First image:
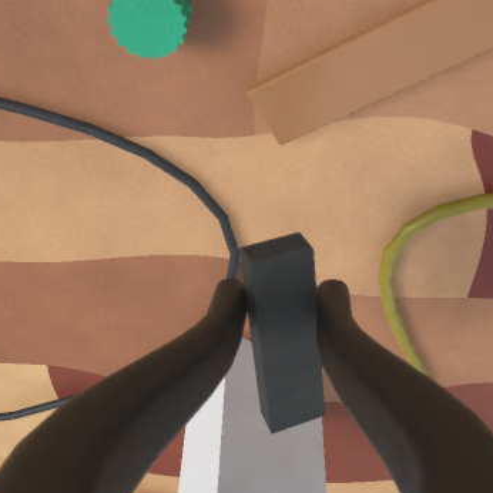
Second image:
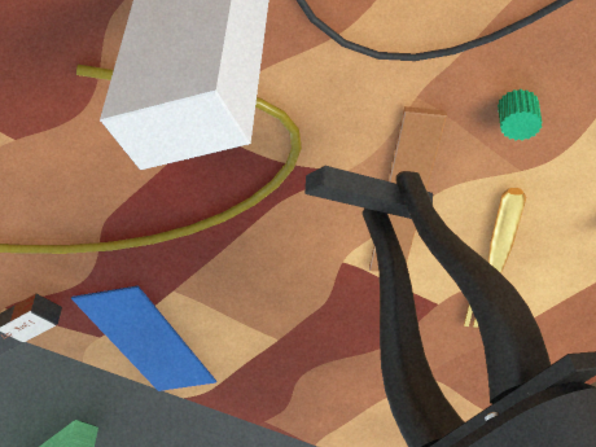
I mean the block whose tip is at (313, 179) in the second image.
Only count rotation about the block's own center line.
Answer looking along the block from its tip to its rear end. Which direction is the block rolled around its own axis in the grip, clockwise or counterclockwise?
clockwise

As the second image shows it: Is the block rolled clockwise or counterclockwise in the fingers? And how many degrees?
clockwise, 23 deg
